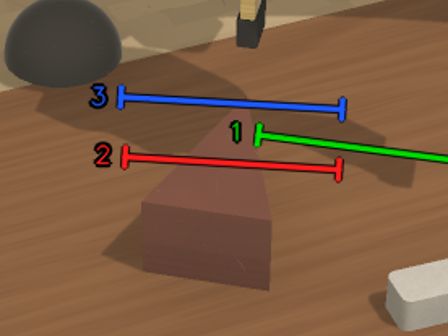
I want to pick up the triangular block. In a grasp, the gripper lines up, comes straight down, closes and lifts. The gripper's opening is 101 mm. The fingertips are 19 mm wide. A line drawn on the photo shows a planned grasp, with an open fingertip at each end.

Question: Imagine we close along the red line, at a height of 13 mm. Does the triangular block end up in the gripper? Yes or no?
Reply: Yes
